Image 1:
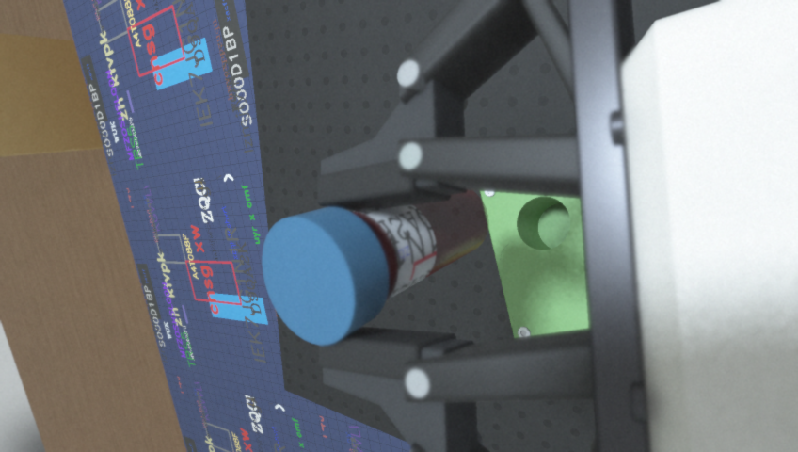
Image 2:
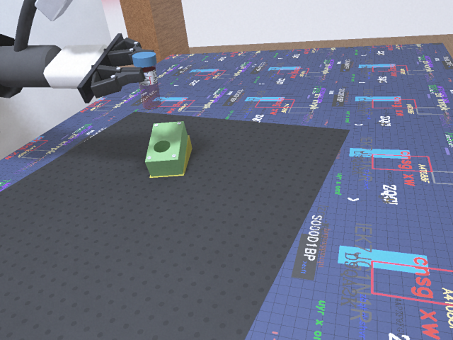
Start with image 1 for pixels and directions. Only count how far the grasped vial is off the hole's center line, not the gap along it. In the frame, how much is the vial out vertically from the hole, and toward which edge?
3.5 mm, toward the bottom edge
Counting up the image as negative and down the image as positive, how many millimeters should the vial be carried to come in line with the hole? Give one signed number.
-3.5 mm
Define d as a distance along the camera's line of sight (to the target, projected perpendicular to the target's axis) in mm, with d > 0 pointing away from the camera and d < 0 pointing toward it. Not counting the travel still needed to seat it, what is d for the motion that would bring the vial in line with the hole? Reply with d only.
-3.6
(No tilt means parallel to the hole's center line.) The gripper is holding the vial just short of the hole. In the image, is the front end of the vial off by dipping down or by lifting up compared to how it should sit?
up
